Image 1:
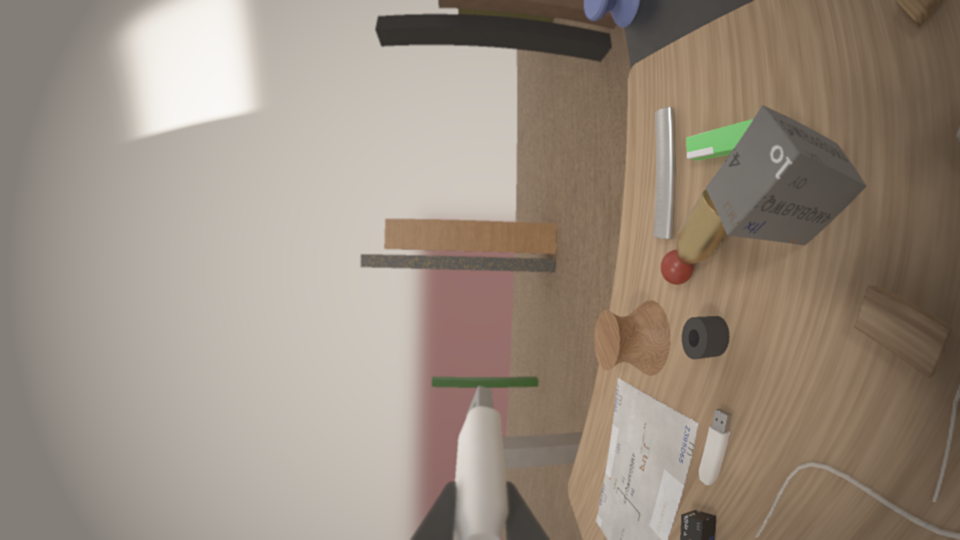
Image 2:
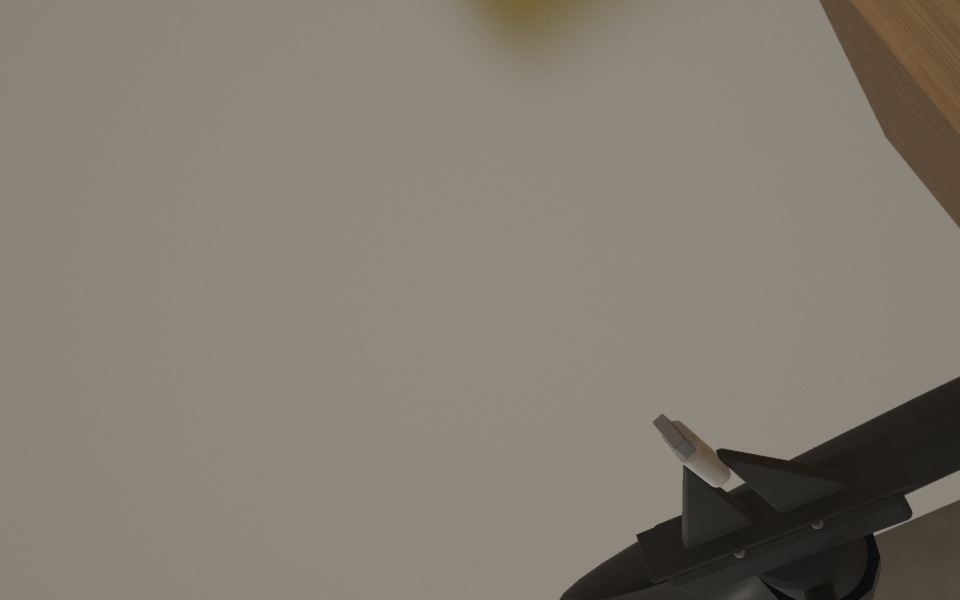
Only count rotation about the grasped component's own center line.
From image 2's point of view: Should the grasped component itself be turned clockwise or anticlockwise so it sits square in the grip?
clockwise
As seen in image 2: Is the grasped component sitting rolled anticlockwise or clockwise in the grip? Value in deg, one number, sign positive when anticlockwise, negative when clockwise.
+18.3
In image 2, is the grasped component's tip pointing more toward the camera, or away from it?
toward
